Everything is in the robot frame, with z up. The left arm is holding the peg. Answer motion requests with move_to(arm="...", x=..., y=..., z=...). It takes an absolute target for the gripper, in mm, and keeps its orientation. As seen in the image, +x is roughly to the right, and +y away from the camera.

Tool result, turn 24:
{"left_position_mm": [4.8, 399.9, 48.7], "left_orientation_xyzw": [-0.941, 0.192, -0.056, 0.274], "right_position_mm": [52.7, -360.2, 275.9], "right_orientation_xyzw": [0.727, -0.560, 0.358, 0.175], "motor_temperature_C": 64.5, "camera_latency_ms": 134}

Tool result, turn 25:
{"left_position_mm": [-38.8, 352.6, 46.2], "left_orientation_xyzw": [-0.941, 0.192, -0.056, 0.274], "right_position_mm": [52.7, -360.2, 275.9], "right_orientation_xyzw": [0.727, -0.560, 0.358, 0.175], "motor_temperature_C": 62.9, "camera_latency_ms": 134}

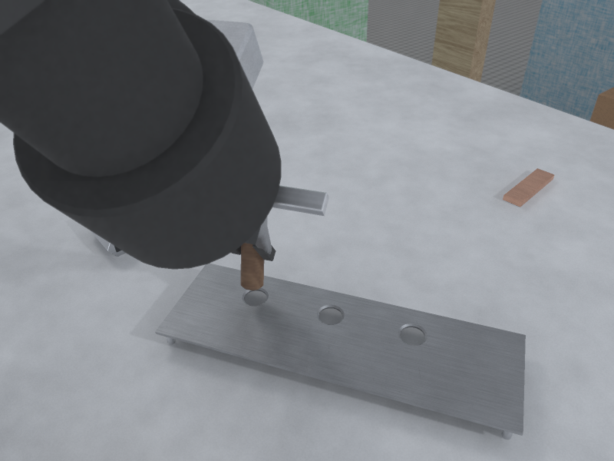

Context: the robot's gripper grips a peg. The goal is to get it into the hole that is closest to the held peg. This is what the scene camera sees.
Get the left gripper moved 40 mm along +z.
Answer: move_to(arm="left", x=-38.8, y=352.6, z=86.2)

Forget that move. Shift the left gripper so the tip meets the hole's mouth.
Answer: move_to(arm="left", x=-37.7, y=356.7, z=33.8)
